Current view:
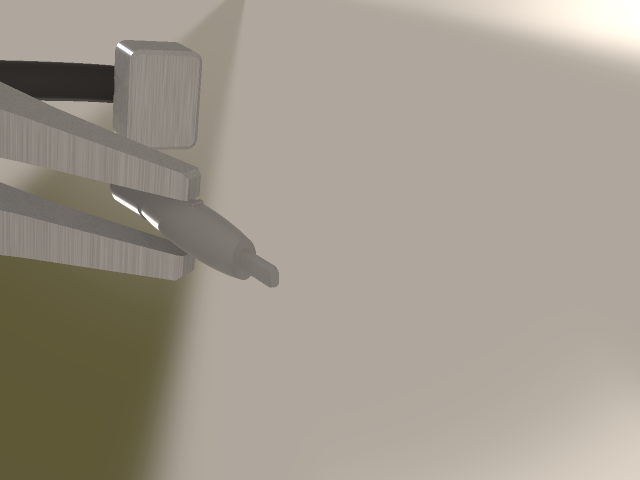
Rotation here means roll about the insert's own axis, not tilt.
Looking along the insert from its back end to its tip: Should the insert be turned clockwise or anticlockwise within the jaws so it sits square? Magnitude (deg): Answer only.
Anticlockwise, 10.0°
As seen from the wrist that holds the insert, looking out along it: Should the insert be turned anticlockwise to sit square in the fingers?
Yes
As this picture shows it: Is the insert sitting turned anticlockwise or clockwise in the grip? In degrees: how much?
Anticlockwise, 10.0°
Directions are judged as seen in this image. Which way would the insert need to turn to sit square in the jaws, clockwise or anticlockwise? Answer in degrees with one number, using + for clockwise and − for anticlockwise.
10.0
